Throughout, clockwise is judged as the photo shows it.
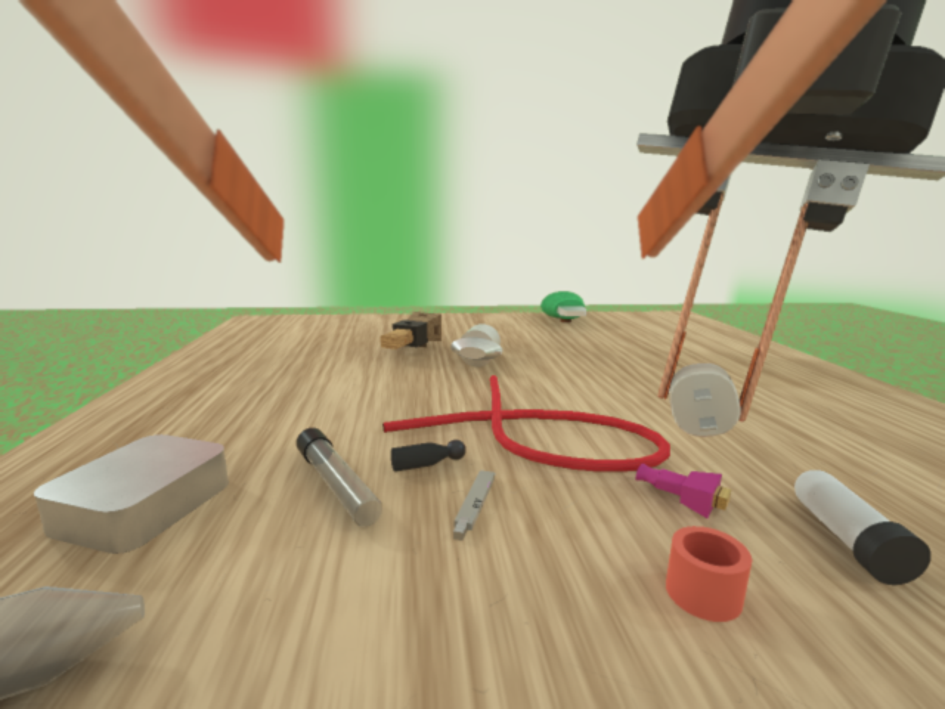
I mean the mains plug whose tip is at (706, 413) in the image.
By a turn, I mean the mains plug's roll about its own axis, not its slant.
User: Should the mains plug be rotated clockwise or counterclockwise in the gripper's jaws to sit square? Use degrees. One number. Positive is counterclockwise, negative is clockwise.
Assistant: -25
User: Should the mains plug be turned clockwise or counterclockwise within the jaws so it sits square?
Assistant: Clockwise
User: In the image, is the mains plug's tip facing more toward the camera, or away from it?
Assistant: Toward
